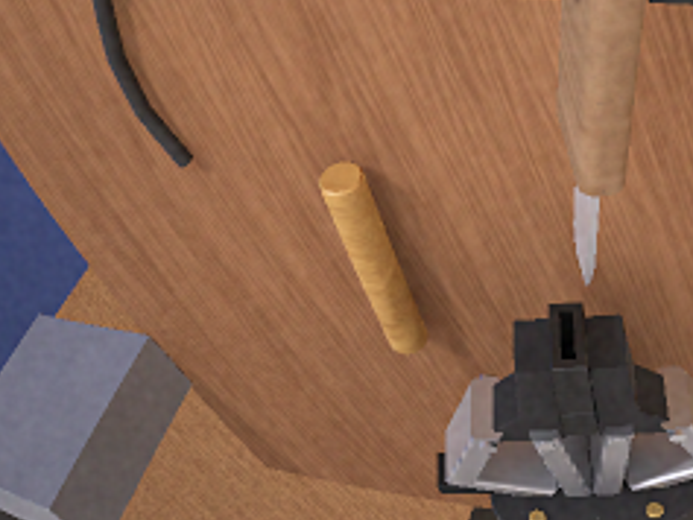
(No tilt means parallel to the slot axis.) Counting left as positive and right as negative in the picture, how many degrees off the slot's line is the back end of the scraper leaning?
-5.4°
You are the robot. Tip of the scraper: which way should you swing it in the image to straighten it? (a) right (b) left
a
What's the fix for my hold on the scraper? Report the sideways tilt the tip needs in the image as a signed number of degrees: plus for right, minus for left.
5.4°
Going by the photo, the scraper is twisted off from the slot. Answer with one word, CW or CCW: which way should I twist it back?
CW
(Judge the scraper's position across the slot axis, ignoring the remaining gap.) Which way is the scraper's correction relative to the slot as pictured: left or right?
Left
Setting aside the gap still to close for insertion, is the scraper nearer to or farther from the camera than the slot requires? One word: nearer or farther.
farther
